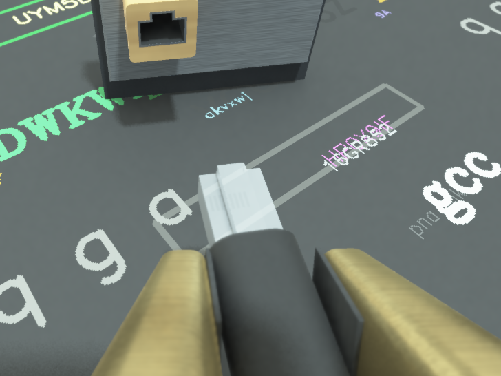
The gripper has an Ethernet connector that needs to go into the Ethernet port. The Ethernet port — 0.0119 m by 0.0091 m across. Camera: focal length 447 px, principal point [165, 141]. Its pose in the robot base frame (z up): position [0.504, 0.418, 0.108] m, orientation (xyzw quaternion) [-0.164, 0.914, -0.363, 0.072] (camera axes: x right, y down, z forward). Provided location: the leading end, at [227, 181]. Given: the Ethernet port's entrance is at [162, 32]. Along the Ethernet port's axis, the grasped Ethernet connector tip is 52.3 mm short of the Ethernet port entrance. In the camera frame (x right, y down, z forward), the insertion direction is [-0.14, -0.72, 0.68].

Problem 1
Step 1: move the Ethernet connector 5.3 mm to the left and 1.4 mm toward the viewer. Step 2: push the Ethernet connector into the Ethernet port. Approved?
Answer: Yes. It's already straight, so go ahead.
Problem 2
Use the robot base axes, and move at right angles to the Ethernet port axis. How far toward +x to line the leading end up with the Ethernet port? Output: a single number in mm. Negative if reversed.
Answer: 4.8
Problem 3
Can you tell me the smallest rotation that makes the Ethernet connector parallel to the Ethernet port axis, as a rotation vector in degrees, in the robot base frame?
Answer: [0, 0, 0]
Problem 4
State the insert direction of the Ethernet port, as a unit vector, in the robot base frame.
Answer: [0.48, -0.88, 0.00]
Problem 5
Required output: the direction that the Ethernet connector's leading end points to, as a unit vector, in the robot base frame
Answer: [0.48, -0.87, 0.00]
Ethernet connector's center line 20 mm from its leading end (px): [257, 279]
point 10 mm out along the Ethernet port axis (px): [167, 54]
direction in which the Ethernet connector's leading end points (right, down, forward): [-0.14, -0.72, 0.68]
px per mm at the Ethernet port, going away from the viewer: 3.2
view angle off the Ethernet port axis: 34°
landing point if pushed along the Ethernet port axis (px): [182, 31]
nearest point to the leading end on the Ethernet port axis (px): [199, 184]
